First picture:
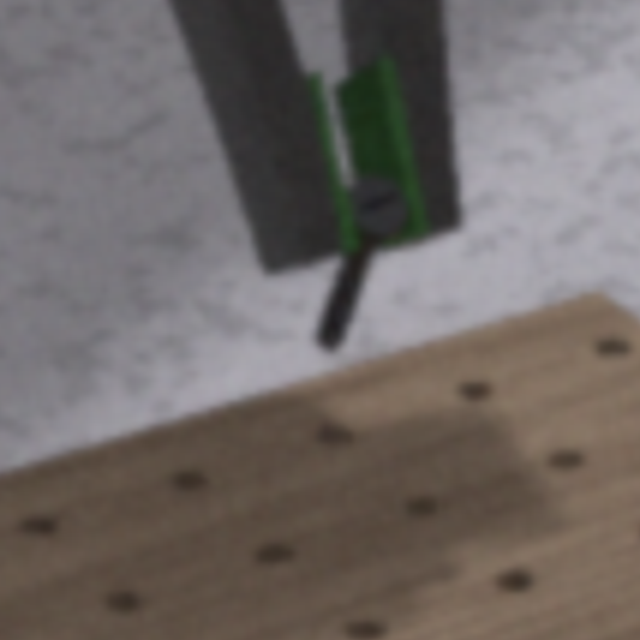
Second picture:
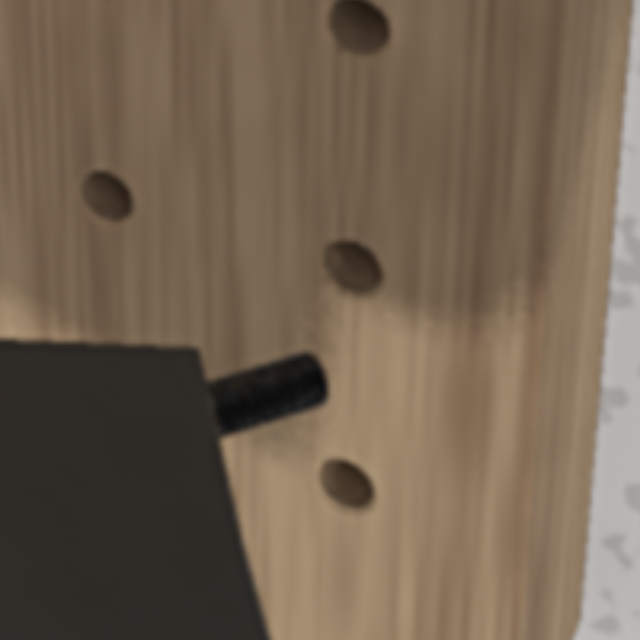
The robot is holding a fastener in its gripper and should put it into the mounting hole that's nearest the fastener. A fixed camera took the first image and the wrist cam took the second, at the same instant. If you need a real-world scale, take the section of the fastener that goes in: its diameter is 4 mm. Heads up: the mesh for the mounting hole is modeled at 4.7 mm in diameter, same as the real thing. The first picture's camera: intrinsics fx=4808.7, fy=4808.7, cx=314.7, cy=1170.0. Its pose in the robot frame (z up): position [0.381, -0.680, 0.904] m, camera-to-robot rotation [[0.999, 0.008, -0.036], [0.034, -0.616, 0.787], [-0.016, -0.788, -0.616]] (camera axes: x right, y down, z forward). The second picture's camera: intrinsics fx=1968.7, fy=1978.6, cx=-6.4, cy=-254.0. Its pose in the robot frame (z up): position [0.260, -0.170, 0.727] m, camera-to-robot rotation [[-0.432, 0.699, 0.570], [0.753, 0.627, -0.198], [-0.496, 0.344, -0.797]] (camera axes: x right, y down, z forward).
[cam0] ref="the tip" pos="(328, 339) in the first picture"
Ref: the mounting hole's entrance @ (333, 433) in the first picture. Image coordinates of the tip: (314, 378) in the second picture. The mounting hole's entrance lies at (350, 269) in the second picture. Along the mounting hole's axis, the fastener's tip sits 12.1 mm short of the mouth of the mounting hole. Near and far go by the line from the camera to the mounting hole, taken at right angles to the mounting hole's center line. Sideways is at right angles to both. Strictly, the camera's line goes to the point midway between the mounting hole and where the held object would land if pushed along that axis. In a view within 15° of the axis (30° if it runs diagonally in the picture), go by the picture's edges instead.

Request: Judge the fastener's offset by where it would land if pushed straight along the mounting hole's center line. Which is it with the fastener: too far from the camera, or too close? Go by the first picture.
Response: Too far from the camera, 2 mm.
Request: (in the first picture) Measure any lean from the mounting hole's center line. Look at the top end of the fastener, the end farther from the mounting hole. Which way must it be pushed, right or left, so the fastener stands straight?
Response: Left
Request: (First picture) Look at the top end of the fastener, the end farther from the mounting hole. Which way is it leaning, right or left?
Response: Right
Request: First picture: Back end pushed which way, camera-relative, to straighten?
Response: Away from the camera.
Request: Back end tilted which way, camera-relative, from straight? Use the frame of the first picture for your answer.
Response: Toward the camera.
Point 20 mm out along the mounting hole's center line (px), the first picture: (331, 288)
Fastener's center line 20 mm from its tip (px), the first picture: (358, 254)
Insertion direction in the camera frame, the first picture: [0.02, 0.79, 0.62]
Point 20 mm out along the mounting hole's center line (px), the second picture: (246, 434)
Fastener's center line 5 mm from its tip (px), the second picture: (255, 397)
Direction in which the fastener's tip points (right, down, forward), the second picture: [0.89, -0.11, 0.45]
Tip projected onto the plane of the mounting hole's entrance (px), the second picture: (373, 281)
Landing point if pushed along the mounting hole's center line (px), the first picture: (330, 426)
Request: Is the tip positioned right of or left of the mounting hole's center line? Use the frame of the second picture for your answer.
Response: Right
